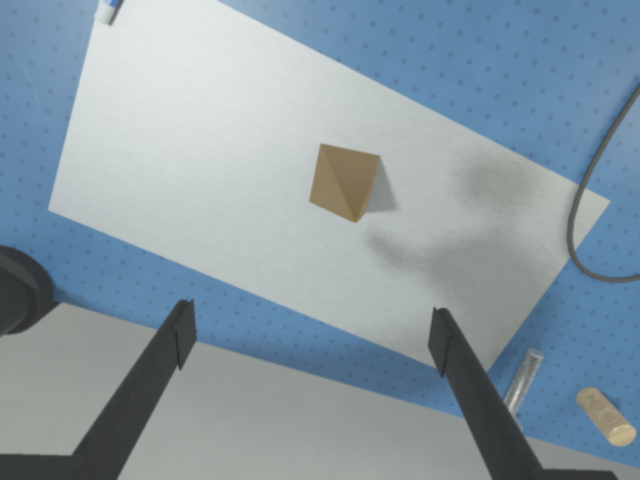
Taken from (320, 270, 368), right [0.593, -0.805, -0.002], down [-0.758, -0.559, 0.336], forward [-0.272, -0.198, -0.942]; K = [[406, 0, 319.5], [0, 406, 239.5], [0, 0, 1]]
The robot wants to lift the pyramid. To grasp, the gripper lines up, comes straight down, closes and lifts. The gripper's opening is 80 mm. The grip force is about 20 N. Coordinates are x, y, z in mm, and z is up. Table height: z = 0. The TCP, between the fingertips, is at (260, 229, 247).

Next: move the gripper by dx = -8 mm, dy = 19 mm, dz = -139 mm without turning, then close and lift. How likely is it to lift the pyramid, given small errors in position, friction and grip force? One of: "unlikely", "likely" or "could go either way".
unlikely

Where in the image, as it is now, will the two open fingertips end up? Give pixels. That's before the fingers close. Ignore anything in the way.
(225, 203) and (346, 207)

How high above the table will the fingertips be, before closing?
108 mm
